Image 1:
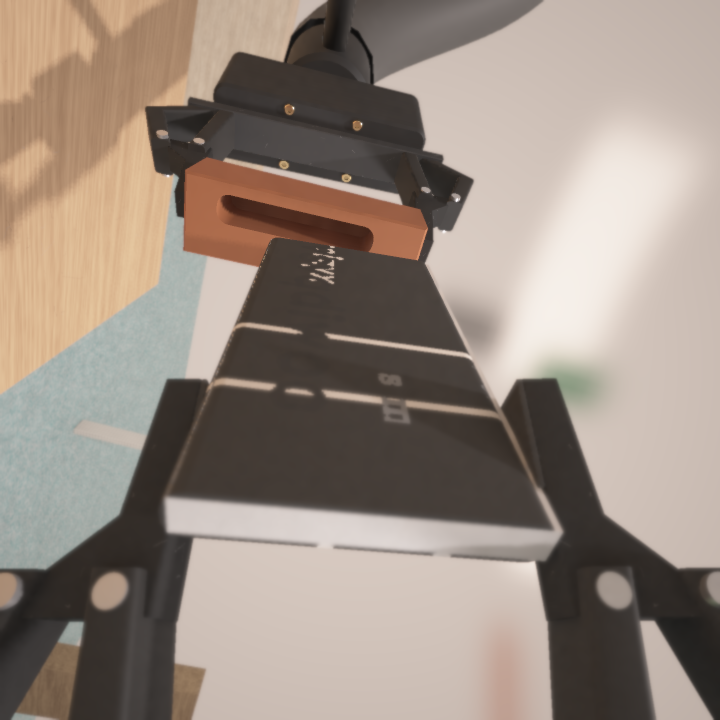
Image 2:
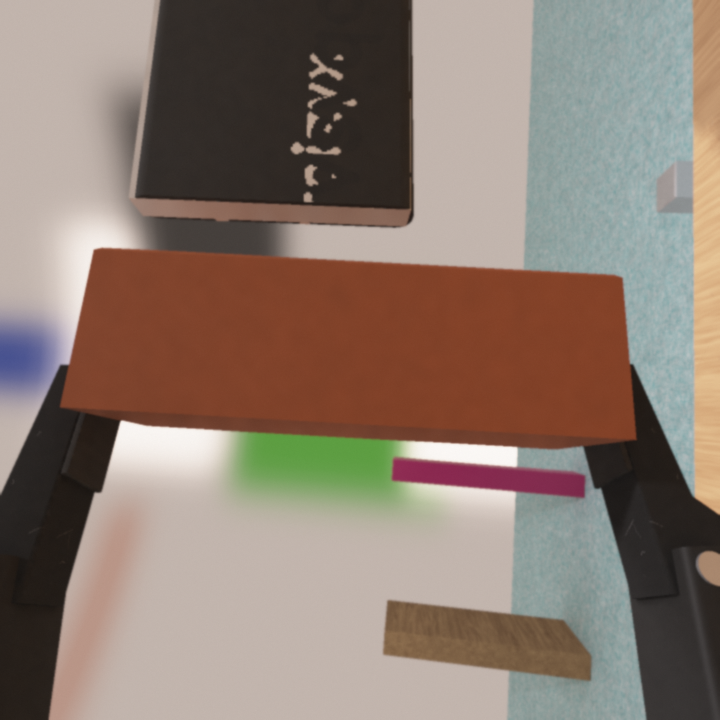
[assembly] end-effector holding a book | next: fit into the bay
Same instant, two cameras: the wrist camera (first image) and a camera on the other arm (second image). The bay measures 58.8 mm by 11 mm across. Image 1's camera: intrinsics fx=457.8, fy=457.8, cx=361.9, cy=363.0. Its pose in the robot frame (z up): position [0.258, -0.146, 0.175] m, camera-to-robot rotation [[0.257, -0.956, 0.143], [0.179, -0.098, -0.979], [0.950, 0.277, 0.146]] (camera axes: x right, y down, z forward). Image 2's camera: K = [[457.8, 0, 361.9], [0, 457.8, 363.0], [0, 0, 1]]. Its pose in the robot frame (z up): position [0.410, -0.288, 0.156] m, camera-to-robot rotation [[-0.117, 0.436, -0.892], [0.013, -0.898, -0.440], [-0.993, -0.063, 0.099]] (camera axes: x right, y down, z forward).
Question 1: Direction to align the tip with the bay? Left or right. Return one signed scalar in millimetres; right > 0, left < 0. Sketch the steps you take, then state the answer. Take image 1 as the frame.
Tip at [348, 261], bay at [296, 225]
Gap along the axis ≈ 15.8 mm
Pushed straight in, it lands at [349, 246]
Its miss has a component of 56.7 px right
Scale that way ≈ 2.67 px/mm
Offset = 56.7 / 2.67 = 21.2 mm
So: -21.2
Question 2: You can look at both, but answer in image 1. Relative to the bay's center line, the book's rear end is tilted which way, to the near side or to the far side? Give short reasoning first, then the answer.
If it were straight, the book would be seen about 20° from end-on
It's seen about 19° from end-on
Its rear end leans 20 - 19 = 1° to the near side, so its tip points to the far side
So: near side
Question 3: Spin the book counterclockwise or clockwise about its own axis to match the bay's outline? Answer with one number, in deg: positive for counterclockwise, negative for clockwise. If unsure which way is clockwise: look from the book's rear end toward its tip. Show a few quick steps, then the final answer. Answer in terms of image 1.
Across its tip, its midline runs from [268, 248] to [425, 273]
Matched to the bay, that would run from [268, 244] to [424, 277]
So it's rolled about 3° counterclockwise
So: -3
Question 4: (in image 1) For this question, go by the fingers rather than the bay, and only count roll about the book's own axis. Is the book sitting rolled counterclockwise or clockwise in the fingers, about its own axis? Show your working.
Across its tip, its midline runs from [268, 248] to [425, 273]
Square in the fingers, that would run from [268, 262] to [428, 259]
So it's rolled about 10° clockwise
So: clockwise
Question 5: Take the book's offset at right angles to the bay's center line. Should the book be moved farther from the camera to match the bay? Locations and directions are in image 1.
No
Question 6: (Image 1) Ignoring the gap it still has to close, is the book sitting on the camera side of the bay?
No
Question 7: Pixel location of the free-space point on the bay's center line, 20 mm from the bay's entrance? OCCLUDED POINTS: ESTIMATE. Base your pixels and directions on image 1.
[289, 243]
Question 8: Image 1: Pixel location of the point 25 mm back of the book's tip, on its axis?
[350, 288]
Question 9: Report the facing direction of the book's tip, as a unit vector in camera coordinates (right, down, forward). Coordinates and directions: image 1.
[-0.05, -0.52, 0.85]
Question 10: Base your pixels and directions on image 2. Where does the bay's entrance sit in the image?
[375, 283]
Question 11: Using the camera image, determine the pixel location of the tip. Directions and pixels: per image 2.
[276, 212]
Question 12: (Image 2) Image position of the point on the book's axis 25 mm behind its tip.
[282, 107]
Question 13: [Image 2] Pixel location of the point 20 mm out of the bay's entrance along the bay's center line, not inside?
[380, 191]
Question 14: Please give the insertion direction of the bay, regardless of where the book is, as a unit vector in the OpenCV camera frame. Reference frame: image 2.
[-0.06, 0.97, -0.23]
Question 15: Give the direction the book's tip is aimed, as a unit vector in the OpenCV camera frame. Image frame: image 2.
[-0.02, 0.98, -0.20]
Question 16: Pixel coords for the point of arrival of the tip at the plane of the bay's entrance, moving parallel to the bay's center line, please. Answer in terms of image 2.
[268, 284]
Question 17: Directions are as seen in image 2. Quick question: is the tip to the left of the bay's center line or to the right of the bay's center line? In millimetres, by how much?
20.6 mm left
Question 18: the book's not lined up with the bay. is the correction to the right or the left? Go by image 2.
to the right
